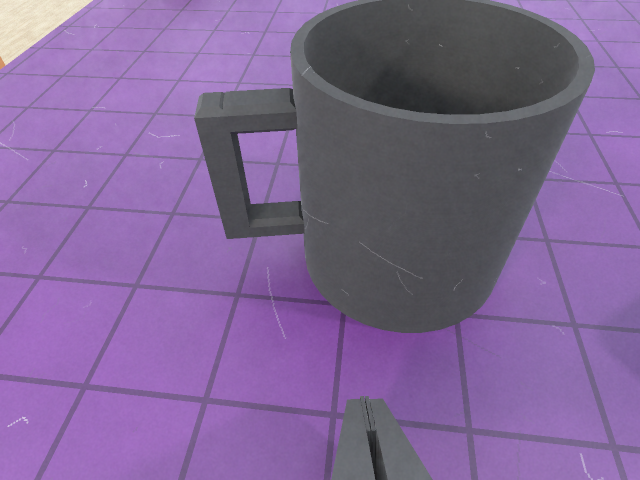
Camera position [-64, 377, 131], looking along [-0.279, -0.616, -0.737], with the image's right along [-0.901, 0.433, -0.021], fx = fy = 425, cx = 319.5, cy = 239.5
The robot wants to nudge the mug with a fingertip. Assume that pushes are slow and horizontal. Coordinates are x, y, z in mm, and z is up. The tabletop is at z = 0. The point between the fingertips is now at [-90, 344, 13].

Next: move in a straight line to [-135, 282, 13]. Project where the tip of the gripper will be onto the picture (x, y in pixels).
[386, 223]

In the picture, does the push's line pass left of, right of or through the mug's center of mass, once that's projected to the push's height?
Through it

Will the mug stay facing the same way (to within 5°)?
Yes
